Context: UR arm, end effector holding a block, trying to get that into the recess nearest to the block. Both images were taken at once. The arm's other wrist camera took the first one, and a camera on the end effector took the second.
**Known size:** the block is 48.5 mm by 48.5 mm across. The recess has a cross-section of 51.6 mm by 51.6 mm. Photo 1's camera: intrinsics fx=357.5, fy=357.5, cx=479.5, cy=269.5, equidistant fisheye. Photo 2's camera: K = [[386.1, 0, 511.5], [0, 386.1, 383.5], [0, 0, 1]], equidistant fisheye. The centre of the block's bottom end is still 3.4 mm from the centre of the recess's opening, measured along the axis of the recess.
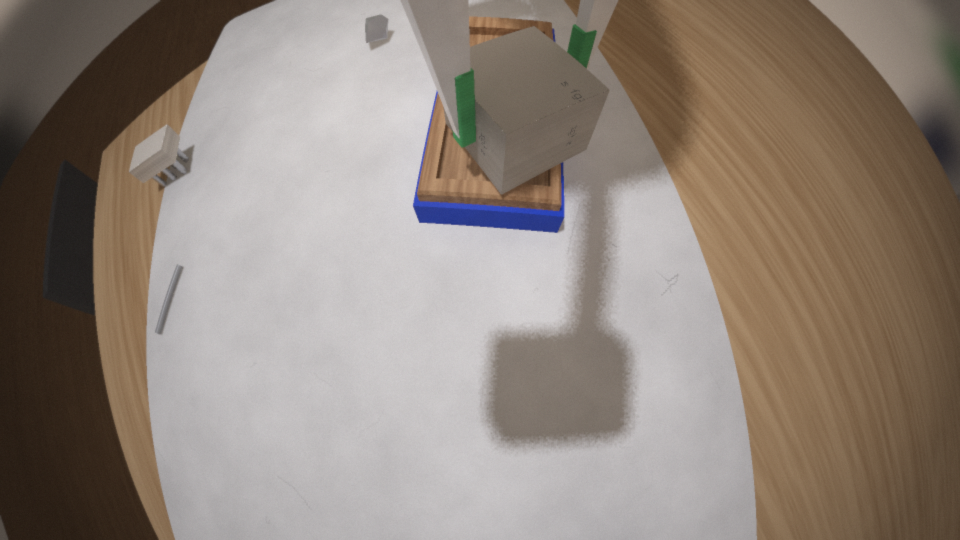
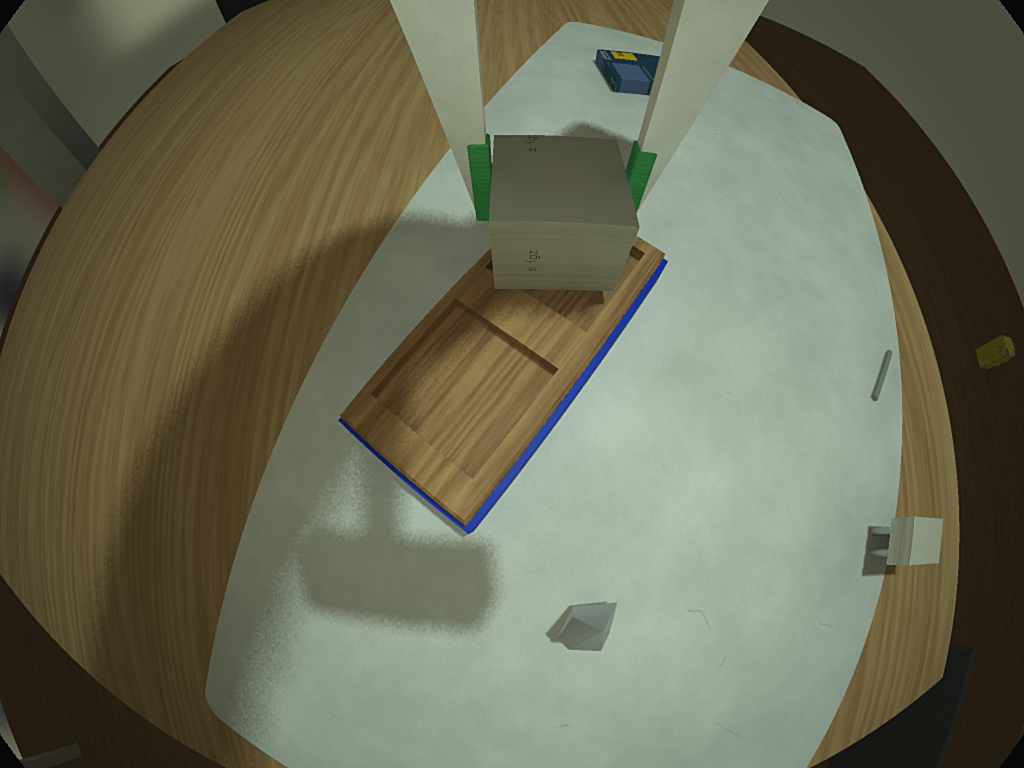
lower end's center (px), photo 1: (515, 134)
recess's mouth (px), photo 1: (496, 137)
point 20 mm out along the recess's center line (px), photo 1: (497, 109)
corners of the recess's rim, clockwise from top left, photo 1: (450, 98), (548, 104), (550, 186), (435, 178)
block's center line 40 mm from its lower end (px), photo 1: (522, 71)
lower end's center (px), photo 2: (552, 243)
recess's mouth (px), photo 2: (568, 258)
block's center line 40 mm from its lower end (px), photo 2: (560, 174)
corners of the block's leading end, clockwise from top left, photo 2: (497, 203), (600, 206), (613, 291), (494, 289)
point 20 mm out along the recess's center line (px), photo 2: (573, 228)
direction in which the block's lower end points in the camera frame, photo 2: [0.01, 0.31, 0.95]
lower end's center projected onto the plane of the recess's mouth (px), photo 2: (551, 247)
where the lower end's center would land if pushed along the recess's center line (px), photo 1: (515, 139)
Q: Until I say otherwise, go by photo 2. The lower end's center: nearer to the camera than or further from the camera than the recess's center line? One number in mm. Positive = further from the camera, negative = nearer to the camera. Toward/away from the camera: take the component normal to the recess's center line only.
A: 4.2
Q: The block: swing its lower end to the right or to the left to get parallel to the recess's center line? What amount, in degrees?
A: 0 deg
